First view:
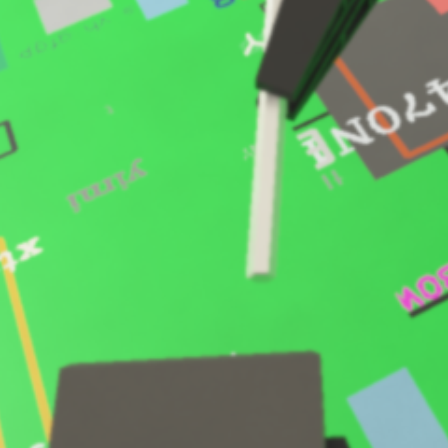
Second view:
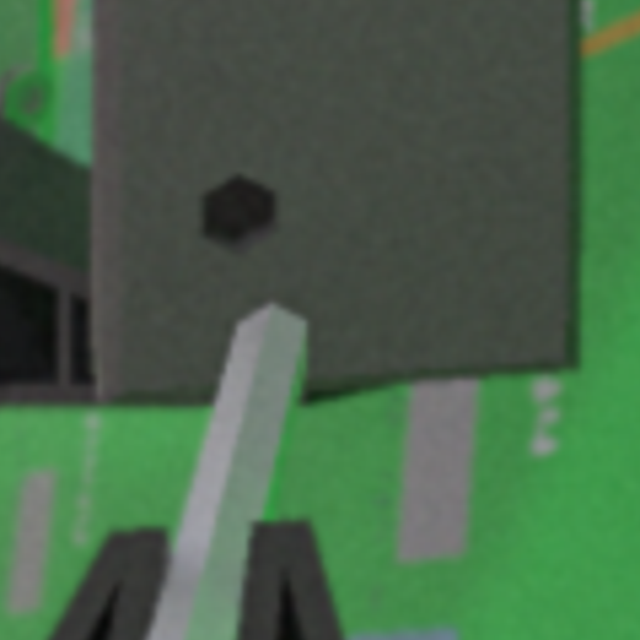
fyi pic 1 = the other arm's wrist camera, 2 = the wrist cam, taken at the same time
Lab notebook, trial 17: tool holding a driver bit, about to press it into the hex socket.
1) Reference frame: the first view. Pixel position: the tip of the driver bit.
[260, 278]
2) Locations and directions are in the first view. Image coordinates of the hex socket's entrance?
[237, 378]
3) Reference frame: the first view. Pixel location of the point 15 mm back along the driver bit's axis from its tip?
[267, 181]
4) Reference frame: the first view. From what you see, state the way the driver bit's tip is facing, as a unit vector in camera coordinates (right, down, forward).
[0.01, 0.87, -0.50]
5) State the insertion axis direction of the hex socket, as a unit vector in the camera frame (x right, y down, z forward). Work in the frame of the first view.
[0.08, 0.76, -0.64]
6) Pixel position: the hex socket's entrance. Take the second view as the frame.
[239, 214]
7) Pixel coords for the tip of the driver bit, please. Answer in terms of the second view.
[273, 339]
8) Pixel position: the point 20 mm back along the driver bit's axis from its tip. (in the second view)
[234, 494]
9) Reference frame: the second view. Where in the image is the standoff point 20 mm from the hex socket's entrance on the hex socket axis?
[268, 313]
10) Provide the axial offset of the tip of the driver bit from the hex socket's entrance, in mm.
15
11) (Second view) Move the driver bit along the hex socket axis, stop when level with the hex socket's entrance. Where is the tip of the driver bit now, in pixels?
[251, 262]
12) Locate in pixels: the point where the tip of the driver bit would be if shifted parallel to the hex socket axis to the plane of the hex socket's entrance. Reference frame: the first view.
[259, 379]
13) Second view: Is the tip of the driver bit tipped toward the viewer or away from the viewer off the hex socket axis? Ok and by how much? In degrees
0.8 degrees toward
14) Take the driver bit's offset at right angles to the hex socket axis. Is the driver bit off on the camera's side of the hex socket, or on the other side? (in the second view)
the other side
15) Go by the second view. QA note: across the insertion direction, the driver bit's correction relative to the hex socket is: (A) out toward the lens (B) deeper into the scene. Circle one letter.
A
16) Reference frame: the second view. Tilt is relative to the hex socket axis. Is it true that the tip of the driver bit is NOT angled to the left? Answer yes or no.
yes
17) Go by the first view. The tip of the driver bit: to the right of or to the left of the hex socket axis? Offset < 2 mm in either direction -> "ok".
Right
